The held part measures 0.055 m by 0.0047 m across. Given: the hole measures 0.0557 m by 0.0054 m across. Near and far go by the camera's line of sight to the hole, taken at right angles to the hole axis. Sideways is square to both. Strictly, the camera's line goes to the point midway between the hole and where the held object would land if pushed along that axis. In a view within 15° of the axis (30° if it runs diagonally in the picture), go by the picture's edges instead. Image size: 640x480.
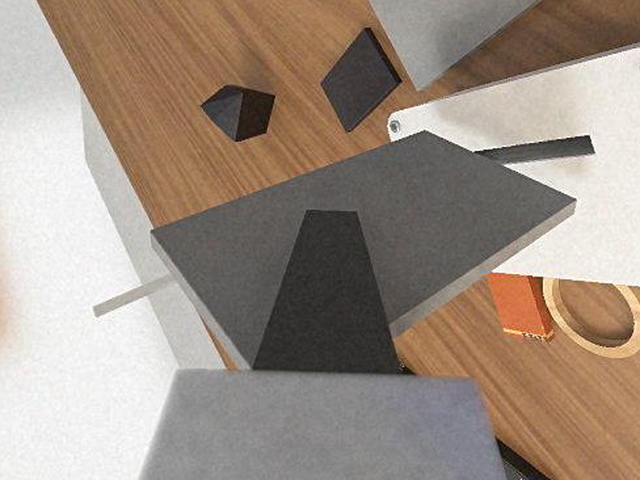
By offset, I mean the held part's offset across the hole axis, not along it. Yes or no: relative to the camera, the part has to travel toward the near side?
Yes
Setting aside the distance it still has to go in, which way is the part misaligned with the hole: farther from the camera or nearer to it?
Farther
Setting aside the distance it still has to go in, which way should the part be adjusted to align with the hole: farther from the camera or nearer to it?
Nearer
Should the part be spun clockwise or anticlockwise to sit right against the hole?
anticlockwise
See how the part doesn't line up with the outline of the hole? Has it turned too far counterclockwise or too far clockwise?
clockwise
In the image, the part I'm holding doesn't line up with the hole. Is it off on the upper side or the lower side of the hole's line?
lower
